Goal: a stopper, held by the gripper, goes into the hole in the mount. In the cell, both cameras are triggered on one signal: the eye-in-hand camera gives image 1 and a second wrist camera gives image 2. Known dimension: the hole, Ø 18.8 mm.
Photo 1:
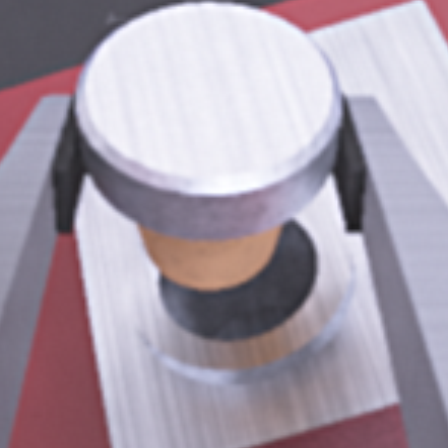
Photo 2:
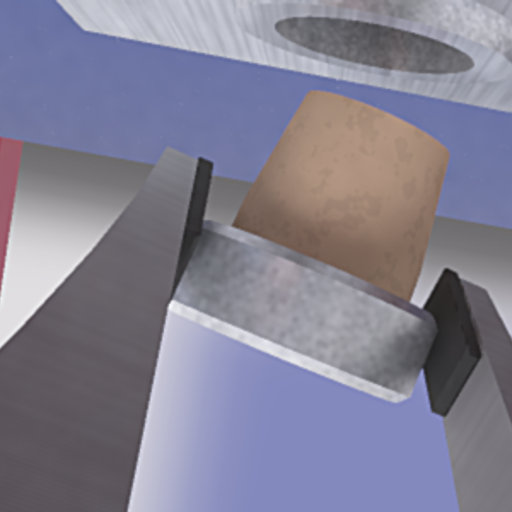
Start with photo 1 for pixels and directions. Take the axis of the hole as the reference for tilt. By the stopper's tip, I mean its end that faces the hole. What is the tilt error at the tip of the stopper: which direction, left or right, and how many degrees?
Left, 13°

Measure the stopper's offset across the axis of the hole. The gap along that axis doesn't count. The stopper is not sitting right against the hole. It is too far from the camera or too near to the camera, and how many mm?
Too far from the camera, by 1.0 mm.

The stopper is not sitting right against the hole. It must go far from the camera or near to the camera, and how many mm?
Near to the camera, by 1.0 mm.

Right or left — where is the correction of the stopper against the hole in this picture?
Right

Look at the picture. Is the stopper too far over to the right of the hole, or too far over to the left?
left

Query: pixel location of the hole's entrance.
[237, 270]

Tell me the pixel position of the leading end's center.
[208, 234]

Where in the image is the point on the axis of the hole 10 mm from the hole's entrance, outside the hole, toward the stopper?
[218, 219]

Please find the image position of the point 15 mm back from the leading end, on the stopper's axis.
[208, 143]

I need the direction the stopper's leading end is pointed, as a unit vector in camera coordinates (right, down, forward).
[0.02, 0.66, 0.75]

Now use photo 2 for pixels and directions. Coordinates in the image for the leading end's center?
[378, 125]

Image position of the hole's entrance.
[374, 47]

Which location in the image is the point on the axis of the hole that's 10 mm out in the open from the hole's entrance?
[356, 154]

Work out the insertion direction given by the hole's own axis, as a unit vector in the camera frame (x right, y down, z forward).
[0.17, -0.98, -0.09]

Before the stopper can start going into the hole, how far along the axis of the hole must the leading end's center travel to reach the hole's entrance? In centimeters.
0.69 cm

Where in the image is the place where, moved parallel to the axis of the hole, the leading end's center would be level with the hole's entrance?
[391, 52]

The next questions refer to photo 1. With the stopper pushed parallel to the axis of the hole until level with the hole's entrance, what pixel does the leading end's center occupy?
[222, 269]
